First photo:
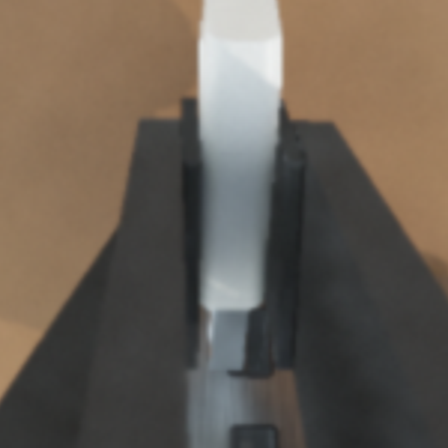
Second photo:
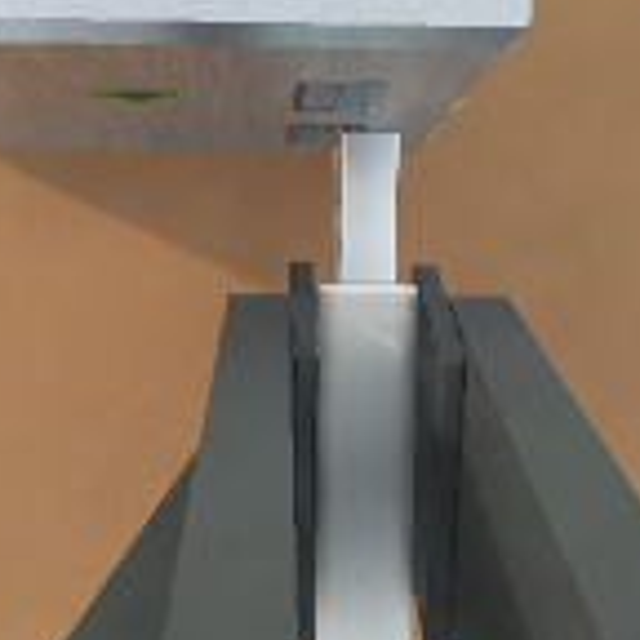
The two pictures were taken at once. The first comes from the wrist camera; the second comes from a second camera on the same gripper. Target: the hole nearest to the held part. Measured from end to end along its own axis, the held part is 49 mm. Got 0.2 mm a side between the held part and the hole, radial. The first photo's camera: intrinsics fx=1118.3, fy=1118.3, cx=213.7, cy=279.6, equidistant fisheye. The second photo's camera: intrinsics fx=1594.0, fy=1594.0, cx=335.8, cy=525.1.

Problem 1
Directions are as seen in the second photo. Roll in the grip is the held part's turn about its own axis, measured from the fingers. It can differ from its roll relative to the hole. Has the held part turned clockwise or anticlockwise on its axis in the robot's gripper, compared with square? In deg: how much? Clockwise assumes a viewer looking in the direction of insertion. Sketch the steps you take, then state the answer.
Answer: Across its tip, its midline runs from (338,138) to (393,139)
Square in the fingers, that would run from (338,138) to (393,139)
So it's rolled about 0°
Answer: 0°
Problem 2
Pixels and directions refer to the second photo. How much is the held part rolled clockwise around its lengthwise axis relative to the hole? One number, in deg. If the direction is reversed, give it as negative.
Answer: -1
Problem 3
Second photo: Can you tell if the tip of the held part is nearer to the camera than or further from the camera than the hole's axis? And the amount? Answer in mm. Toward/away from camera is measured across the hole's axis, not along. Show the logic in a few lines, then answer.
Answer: The second photo: tip at (365,138), hole at (324,135)
The first photo: tip at (224,339), hole at (249,340)
Let g be the gap along the axis, d the offset away from the second photo's camera, and s the offset to the right in the second photo
s ≈ 3.4 mm
In the second photo it looks 0.2 mm out along the axis: 0.99 g + 0.12 d = 0.2
In the first photo it looks 0.0 mm out along the axis: 0.71 g + 0.7 d - 0.1 s = 0.0
Solving: g = 0.2 mm, d = 0.3 mm
Answer: 0.3 mm further
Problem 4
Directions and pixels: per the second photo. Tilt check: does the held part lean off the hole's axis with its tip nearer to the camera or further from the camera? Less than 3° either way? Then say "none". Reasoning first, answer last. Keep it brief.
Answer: If it were straight, the held part would be seen about 83° from end-on
It's seen about 84° from end-on
Its tail end leans 84 - 83 = 1° further from the camera, so its tip points nearer to the camera
Answer: none
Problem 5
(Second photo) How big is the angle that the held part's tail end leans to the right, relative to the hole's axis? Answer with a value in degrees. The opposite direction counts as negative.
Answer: 0
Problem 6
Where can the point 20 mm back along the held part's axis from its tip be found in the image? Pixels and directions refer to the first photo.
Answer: (230,221)
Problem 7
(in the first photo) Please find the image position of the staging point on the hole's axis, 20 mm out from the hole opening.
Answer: (257,224)
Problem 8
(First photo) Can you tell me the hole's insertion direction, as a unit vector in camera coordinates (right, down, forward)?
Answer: [-0.03, 0.74, 0.67]
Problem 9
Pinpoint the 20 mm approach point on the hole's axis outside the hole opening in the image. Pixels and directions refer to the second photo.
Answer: (322,380)
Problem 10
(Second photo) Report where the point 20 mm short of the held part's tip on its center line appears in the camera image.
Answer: (361,383)
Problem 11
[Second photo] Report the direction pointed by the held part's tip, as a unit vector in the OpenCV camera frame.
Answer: [0.01, -0.99, -0.13]
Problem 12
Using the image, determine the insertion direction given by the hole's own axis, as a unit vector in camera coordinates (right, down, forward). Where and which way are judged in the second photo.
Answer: [0.01, -0.99, -0.12]
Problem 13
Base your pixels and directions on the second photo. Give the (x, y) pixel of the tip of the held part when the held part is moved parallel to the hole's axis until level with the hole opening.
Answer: (365,136)
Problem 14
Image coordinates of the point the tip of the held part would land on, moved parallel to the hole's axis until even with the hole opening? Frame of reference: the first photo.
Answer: (224,340)
